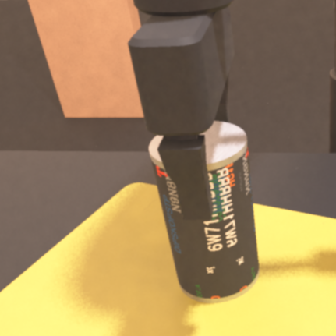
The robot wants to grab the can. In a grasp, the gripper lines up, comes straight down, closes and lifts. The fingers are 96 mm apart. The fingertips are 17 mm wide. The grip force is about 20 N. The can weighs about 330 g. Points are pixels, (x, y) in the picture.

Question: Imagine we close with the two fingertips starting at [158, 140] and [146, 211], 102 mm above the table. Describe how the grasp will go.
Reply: It slips out as the fingers close.
